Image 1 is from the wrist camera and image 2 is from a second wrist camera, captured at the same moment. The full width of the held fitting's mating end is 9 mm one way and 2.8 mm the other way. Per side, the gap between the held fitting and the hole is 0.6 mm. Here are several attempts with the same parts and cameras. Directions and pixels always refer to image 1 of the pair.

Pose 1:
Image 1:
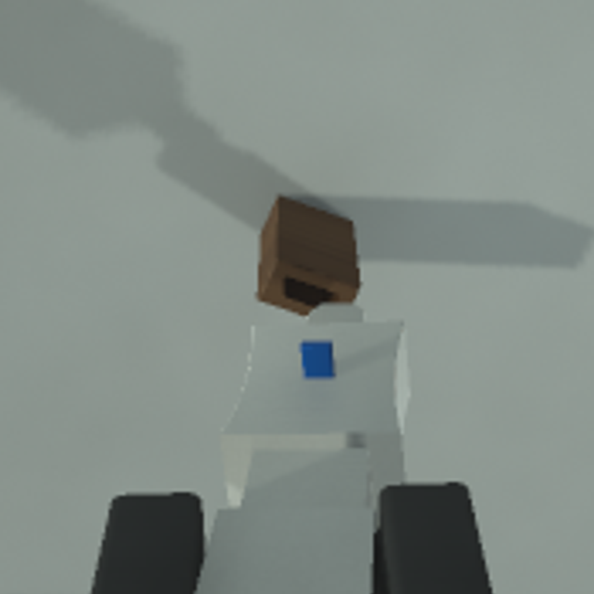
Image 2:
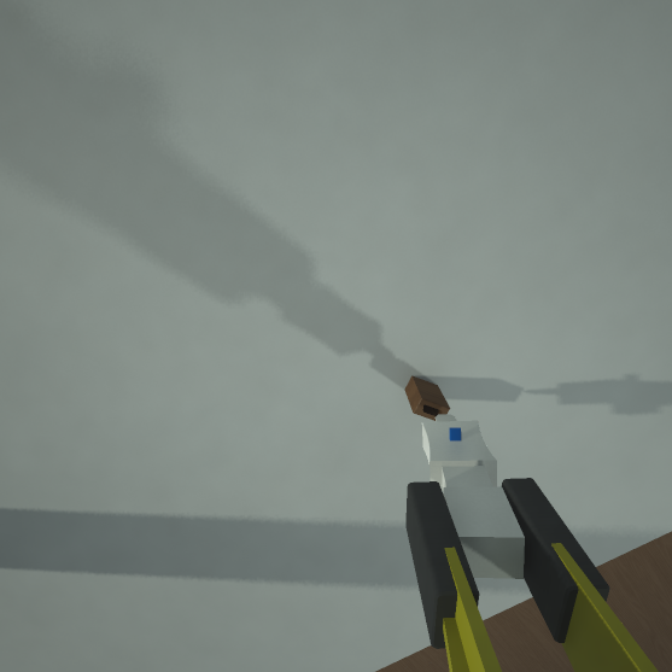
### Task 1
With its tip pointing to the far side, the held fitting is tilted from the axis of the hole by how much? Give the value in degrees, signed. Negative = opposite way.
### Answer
3.4
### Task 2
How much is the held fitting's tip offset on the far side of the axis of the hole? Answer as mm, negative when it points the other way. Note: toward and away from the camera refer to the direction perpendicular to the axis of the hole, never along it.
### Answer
1
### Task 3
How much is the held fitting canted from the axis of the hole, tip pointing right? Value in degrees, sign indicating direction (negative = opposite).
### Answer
7.2
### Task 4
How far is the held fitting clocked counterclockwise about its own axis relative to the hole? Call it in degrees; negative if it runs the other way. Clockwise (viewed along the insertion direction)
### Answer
28.4
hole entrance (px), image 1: [308, 294]
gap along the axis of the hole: 3 mm

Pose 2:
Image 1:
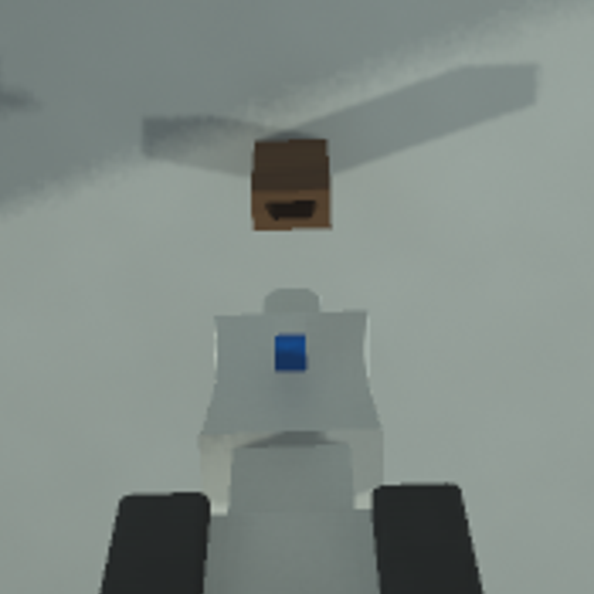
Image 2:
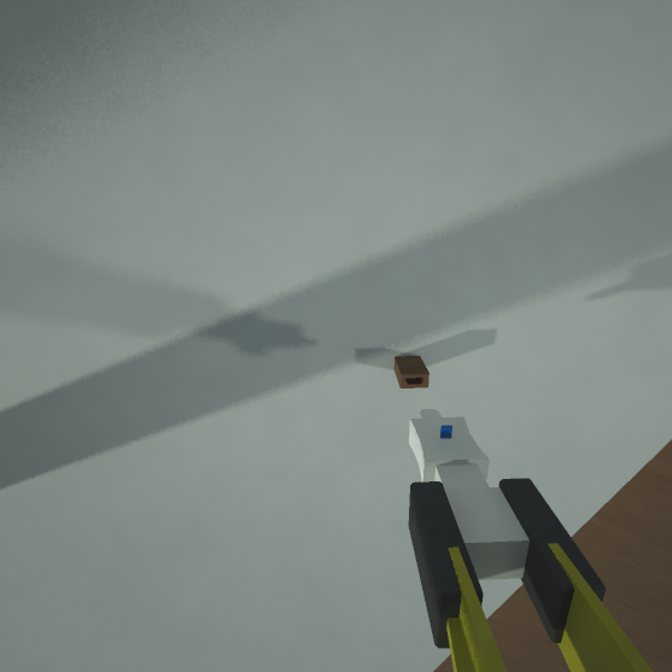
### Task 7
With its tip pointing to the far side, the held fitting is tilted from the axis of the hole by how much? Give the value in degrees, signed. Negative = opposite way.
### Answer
0.0
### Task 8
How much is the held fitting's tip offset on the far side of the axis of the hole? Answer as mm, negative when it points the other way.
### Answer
0
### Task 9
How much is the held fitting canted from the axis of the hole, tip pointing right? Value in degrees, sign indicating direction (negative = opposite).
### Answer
0.0
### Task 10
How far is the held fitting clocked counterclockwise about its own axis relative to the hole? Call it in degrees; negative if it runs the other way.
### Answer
0.0
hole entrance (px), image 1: [291, 210]
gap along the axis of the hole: 27 mm

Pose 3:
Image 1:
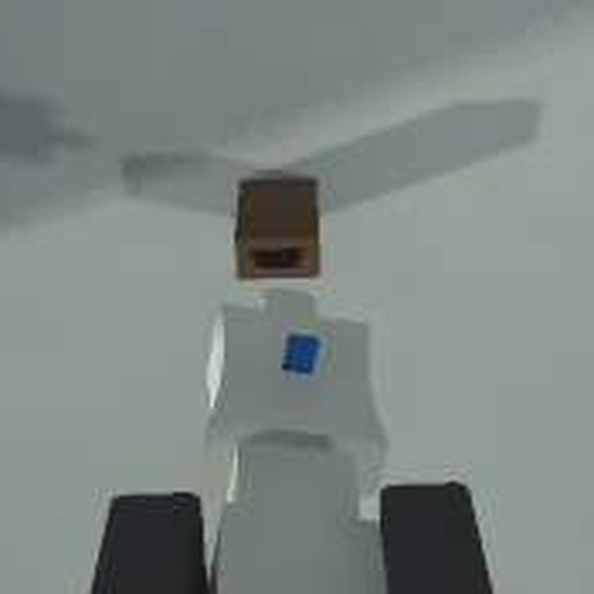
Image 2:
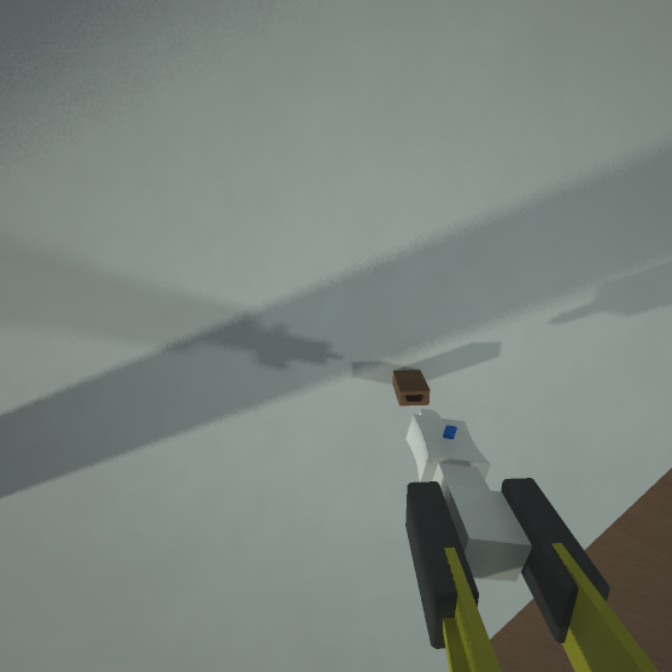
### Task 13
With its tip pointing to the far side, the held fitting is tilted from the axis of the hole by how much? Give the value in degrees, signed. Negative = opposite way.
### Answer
0.0
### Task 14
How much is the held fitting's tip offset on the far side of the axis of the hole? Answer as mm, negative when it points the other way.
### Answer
-3
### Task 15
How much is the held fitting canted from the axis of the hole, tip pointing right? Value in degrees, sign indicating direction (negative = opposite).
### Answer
-0.4
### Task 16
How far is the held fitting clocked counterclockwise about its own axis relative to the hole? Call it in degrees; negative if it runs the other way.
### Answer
-12.0
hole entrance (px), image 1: [277, 258]
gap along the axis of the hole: 15 mm

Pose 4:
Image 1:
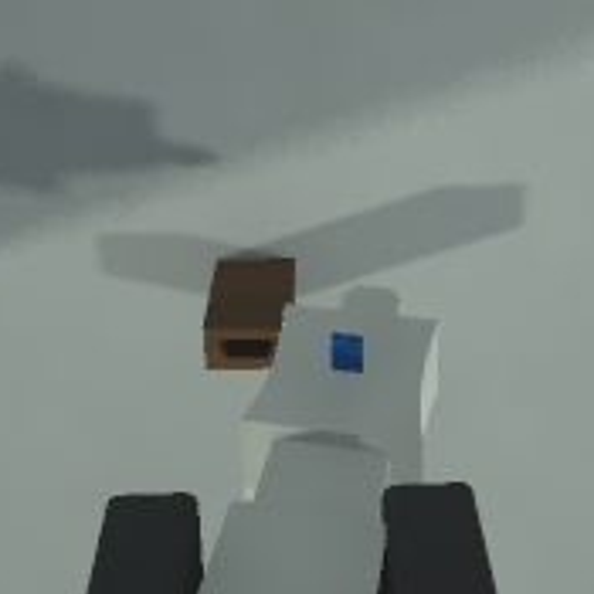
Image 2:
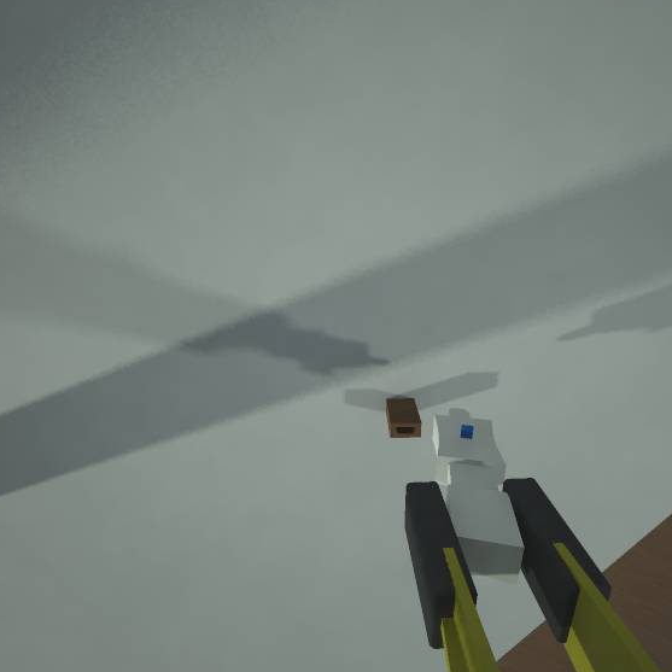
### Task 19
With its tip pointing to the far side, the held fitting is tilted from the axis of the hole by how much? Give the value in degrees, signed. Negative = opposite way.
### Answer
-1.3
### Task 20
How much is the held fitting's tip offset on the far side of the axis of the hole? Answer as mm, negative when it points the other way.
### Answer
-18
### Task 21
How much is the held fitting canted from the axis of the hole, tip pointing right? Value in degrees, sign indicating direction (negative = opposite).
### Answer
10.4
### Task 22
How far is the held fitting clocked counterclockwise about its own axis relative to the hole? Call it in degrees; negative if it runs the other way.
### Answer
0.0
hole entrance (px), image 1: [247, 349]
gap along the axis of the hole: 7 mm
